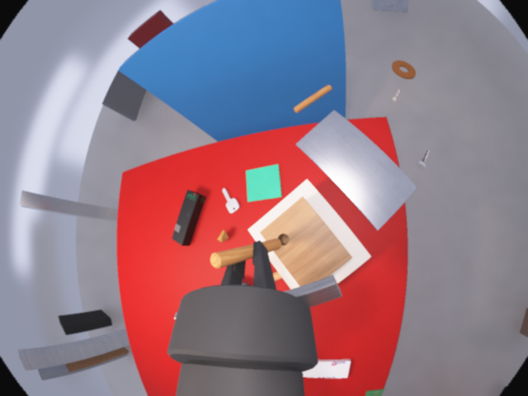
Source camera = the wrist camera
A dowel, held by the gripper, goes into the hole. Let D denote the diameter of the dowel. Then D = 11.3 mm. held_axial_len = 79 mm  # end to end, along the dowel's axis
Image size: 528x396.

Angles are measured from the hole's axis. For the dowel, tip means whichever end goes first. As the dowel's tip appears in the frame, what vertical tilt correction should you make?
Tip tilted down
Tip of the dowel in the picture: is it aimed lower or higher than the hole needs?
higher
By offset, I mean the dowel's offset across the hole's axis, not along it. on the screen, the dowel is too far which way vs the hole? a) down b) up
a
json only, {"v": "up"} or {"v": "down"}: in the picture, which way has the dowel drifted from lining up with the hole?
{"v": "down"}
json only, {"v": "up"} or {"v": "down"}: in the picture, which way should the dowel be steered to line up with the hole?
{"v": "up"}
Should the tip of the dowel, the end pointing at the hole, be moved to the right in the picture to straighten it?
No
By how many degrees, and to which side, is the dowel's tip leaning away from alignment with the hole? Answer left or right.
17 degrees, right
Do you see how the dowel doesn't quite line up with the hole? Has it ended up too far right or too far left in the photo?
It's ended up too far left.
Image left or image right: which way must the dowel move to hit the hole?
Image right
